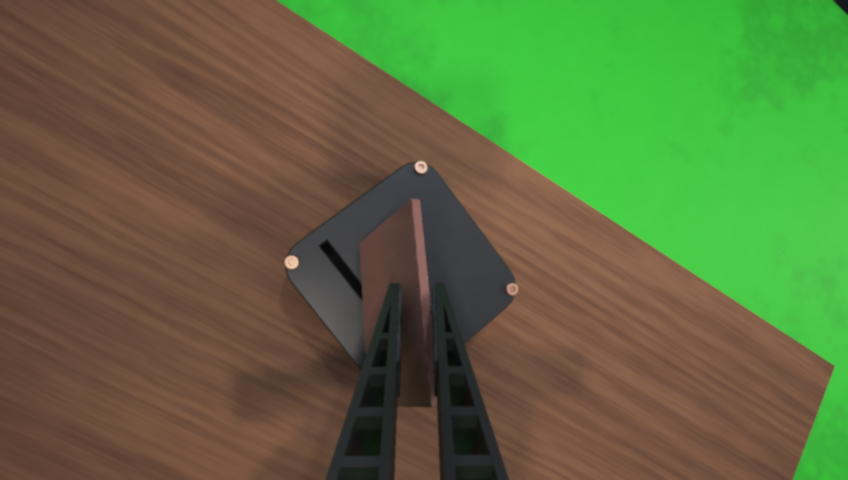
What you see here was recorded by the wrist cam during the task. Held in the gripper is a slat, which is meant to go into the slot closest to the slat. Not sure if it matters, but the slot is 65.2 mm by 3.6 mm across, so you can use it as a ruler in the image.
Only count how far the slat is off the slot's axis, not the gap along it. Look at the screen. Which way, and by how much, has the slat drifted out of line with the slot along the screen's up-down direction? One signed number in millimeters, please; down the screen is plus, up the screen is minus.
+6.0 mm
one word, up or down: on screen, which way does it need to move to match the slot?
up
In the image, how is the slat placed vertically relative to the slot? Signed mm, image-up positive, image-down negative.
-6.0 mm
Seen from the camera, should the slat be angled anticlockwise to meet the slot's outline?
Yes
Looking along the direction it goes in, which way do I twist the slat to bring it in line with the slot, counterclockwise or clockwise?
Twist it 37° counterclockwise.
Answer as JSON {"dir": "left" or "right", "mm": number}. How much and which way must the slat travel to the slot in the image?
{"dir": "right", "mm": 2.1}
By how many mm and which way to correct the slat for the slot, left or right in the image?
2.1 mm right
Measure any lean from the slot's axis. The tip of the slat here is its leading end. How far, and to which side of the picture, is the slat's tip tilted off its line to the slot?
17° to the left
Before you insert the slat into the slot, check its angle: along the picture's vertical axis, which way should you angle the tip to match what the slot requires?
Up
